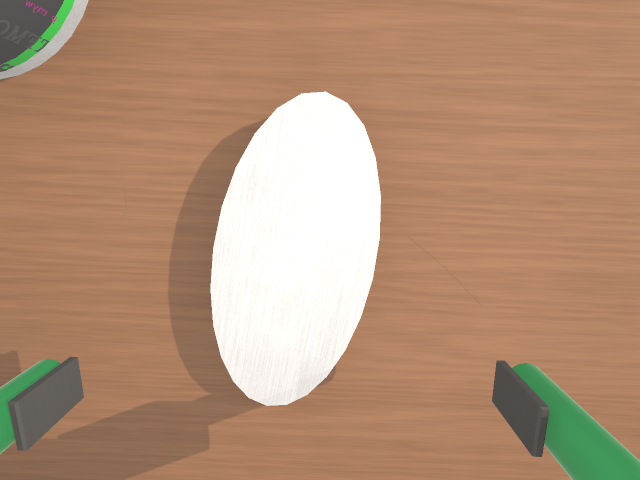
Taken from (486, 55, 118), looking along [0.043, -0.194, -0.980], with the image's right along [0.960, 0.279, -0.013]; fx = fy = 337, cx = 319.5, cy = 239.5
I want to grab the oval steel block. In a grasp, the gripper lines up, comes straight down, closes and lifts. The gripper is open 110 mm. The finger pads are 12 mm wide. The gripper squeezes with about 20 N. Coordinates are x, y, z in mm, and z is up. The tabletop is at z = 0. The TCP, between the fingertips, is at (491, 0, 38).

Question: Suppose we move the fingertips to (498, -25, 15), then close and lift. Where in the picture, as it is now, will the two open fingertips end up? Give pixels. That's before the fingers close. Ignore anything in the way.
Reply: (135, 406) and (450, 409)

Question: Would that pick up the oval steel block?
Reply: No.

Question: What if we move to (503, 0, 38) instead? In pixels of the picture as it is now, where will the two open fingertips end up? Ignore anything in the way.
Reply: (123, 387) and (533, 391)
